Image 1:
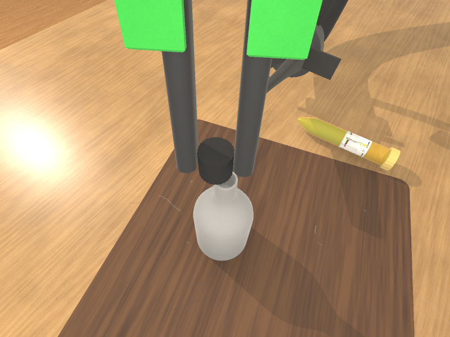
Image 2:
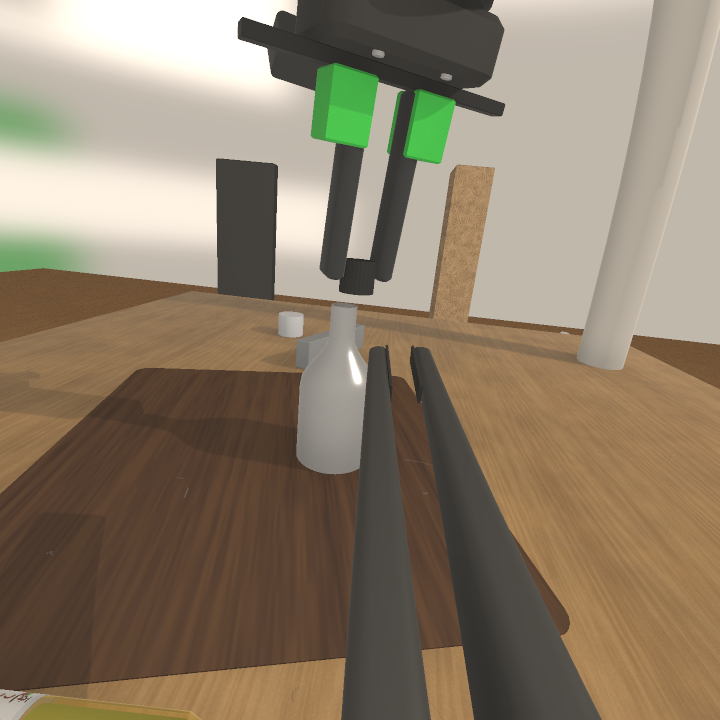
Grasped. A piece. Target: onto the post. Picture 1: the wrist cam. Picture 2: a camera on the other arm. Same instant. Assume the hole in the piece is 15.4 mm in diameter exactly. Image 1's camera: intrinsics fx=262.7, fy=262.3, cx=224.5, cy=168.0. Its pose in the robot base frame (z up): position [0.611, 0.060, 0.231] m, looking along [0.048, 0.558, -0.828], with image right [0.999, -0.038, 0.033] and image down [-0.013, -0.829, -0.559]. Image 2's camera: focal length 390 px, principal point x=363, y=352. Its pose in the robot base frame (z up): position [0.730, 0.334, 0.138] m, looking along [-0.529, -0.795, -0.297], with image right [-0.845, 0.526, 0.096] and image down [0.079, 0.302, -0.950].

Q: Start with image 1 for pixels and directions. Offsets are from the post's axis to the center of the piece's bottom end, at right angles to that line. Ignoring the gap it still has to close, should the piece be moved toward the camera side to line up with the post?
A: Yes
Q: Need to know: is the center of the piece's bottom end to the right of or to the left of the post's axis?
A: Left
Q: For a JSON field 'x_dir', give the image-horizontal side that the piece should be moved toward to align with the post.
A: right
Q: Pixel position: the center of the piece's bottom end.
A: x=215, y=170
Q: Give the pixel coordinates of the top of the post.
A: x=225, y=179
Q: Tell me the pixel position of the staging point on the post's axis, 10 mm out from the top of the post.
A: x=226, y=170
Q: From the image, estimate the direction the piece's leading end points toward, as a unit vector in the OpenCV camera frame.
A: [-0.03, 0.56, 0.83]
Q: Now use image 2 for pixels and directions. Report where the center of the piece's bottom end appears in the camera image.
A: x=356, y=292
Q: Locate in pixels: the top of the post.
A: x=344, y=305
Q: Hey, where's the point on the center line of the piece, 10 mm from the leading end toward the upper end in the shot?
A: x=357, y=274
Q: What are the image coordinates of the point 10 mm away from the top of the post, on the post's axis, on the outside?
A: x=345, y=287
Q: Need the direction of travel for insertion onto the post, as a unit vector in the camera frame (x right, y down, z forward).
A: [-0.10, 0.95, 0.30]
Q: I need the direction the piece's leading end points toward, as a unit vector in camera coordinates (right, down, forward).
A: [-0.10, 0.95, 0.30]
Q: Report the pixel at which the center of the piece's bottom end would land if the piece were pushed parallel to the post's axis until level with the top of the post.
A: x=354, y=305
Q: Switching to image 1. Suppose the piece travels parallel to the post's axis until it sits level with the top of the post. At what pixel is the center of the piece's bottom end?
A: x=215, y=177
